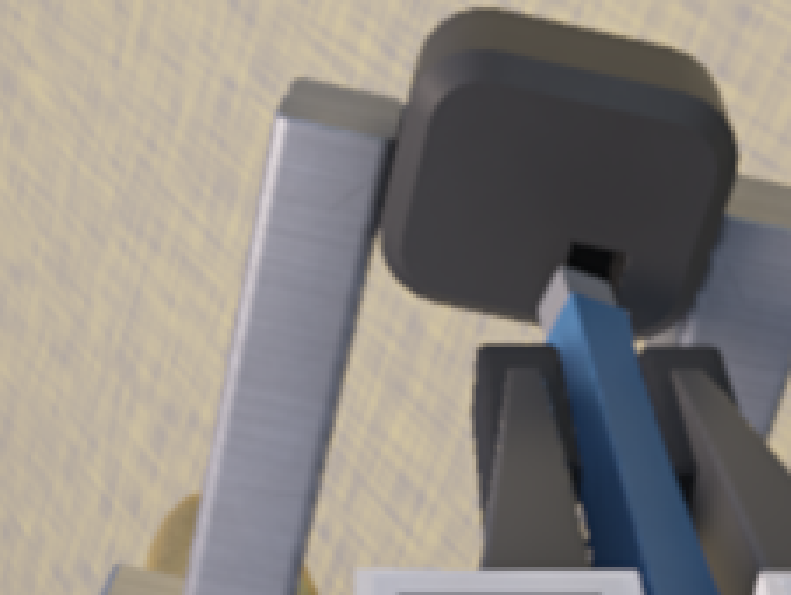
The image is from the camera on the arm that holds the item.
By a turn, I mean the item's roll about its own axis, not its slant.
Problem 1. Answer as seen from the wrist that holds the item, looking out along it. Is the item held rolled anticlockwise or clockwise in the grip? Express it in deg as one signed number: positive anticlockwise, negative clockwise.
-20

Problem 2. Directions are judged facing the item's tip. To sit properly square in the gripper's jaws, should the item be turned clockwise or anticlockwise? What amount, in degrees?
20 deg clockwise
